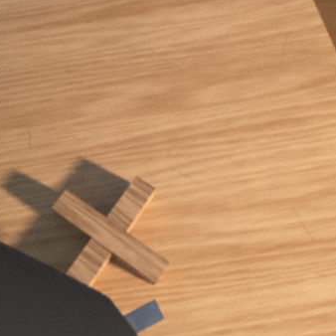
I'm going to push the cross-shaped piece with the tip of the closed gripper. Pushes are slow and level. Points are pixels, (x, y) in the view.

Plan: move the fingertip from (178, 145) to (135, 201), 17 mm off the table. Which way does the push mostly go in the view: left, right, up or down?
down

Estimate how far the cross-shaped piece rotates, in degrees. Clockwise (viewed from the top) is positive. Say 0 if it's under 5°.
0
